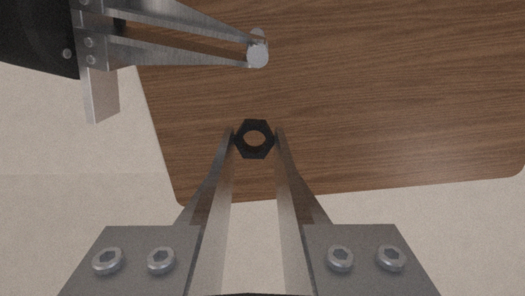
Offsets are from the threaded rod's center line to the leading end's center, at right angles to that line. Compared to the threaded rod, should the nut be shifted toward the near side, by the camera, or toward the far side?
Toward the near side, 33.5 mm.
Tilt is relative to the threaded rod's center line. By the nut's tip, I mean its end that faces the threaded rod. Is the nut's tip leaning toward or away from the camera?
It's leaning away from the camera.
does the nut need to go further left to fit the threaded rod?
no
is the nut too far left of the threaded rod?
yes
